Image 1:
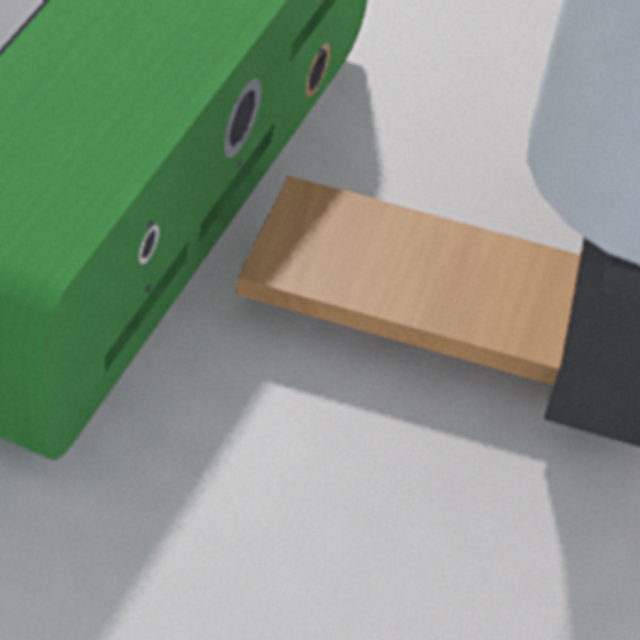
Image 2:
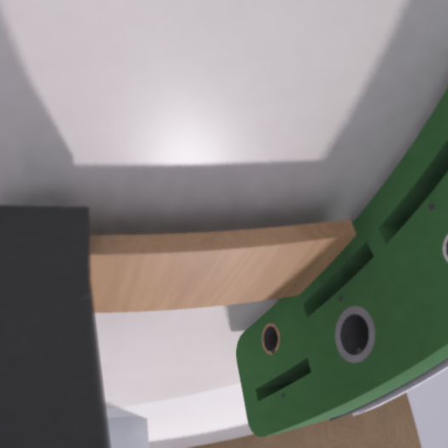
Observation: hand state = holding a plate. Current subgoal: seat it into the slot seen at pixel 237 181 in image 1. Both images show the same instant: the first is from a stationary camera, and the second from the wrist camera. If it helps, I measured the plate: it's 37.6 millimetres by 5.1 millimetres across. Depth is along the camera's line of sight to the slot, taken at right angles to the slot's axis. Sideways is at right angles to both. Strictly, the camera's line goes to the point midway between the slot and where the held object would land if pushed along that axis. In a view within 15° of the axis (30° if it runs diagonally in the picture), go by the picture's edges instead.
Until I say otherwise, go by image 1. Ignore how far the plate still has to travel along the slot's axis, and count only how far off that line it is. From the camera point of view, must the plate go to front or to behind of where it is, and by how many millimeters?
To behind, 3.6 mm
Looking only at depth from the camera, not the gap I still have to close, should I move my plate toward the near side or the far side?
Toward the far side.
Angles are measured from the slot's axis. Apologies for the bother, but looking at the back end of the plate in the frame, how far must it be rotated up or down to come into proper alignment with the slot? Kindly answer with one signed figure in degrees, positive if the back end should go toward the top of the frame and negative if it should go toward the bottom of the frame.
-5.5°
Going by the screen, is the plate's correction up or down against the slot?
The correction is up on the screen.
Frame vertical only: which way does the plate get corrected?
Toward the top
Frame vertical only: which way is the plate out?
Toward the bottom
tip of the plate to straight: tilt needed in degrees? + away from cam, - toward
+5.5°
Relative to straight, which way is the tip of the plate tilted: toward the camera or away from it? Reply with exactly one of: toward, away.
toward
